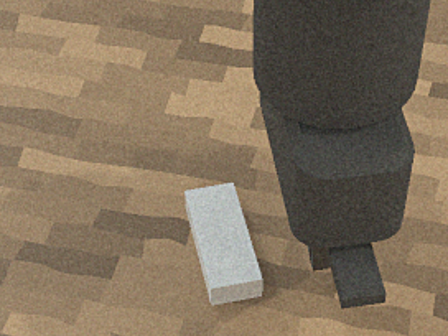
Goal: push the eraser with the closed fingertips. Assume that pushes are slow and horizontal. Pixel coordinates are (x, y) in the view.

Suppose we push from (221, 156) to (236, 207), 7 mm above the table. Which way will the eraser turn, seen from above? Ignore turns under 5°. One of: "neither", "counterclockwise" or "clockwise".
clockwise
